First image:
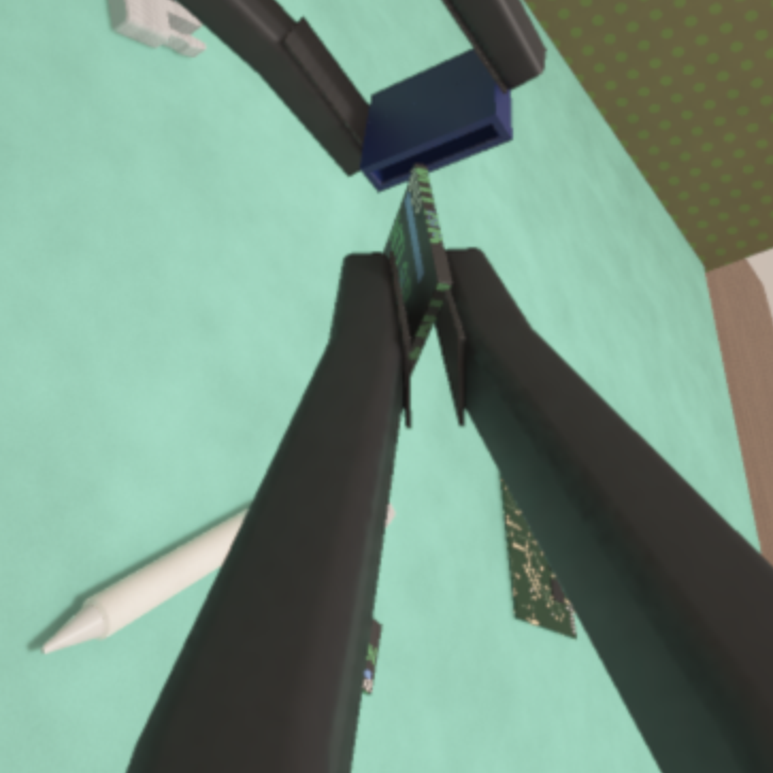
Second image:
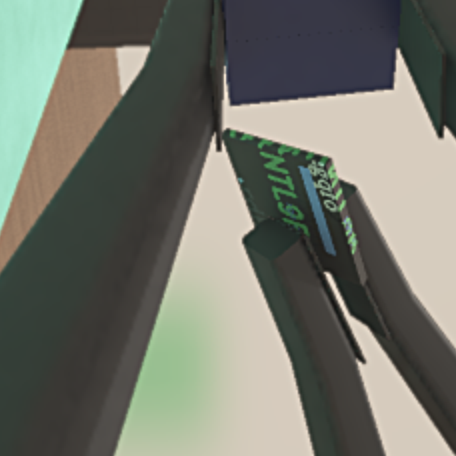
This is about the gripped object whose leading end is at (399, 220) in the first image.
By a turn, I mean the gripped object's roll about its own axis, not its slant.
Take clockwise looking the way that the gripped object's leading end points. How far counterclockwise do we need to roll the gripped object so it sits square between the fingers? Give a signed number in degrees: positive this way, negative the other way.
18
